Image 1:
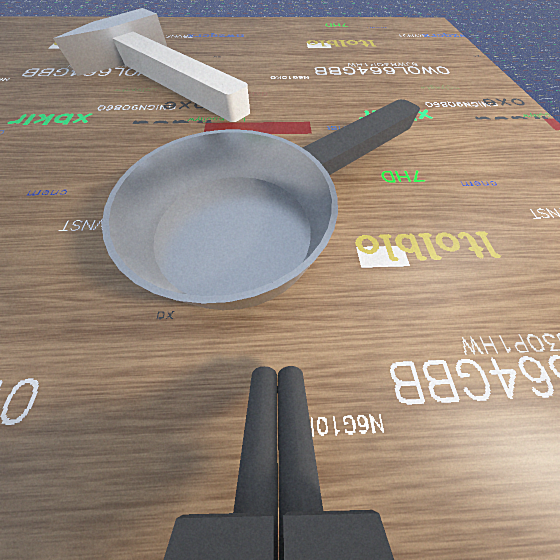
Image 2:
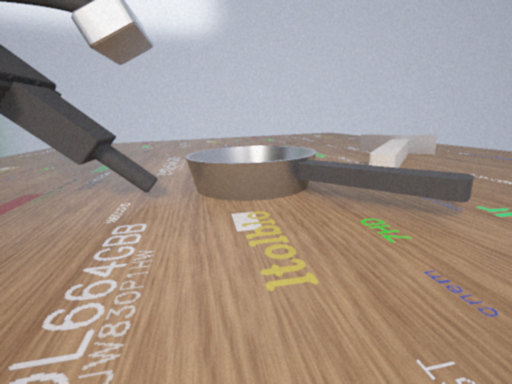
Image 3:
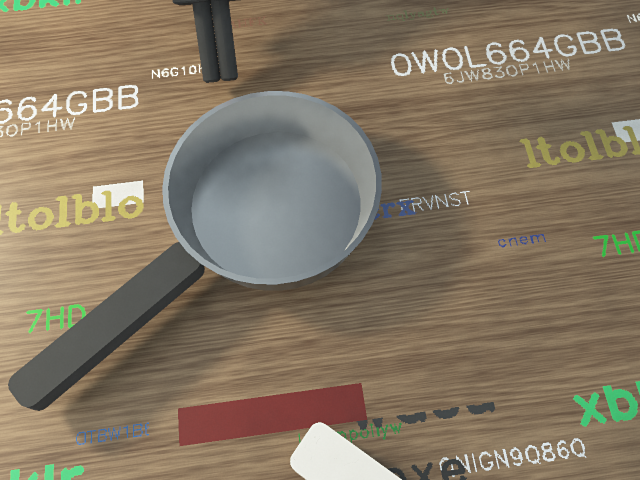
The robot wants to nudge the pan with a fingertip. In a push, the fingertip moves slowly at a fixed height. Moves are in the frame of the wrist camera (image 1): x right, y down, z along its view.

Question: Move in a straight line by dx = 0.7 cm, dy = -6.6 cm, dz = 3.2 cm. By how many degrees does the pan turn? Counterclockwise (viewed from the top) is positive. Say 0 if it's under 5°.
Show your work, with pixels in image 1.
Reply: The push goes from (277, 373) to (289, 248).
In image 1, it goes mostly up.
The center of mass is at (244, 215).
The push's line passes right of the center of mass.
Pushing up, right of the center of mass, turns it counterclockwise.
Answer: 13
